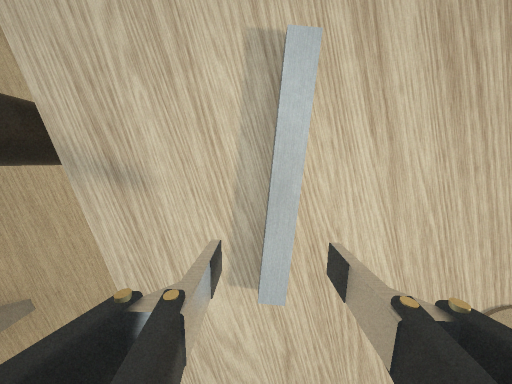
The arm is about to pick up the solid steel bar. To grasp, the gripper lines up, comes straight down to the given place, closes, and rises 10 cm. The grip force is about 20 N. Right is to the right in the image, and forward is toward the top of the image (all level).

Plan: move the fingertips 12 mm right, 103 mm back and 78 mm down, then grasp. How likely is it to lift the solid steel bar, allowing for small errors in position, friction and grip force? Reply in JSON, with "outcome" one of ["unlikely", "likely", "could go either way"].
{"outcome": "unlikely"}

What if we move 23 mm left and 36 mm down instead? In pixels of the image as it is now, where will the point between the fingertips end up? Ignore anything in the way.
[241, 232]

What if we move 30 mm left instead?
[222, 256]

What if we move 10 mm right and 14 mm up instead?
[295, 271]

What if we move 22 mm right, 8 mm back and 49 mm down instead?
[295, 235]

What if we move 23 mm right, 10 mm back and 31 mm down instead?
[301, 247]

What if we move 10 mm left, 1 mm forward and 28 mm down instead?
[258, 235]

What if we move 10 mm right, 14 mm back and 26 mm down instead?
[285, 256]

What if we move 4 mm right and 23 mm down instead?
[277, 239]
